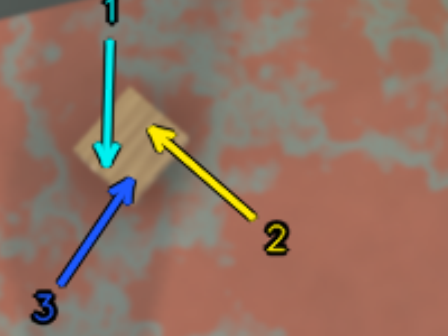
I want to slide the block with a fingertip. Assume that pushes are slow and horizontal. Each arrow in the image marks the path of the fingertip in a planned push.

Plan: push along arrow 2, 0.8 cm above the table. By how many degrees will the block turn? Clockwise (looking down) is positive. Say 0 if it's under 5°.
-40
